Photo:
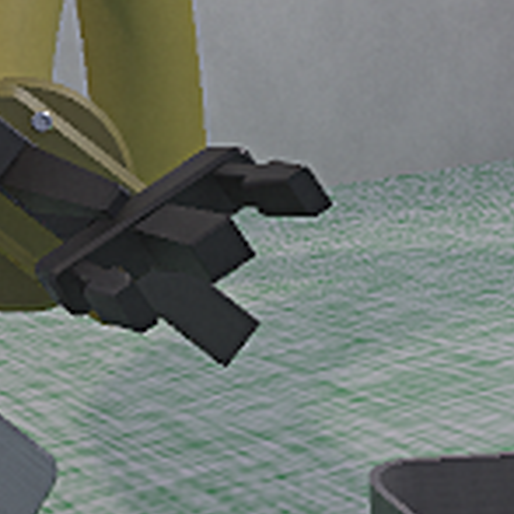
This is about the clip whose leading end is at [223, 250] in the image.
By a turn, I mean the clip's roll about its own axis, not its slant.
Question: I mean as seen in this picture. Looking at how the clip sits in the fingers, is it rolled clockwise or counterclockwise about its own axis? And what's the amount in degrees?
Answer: 18° clockwise

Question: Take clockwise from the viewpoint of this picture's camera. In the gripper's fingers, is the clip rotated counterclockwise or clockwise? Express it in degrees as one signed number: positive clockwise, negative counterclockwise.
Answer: 18
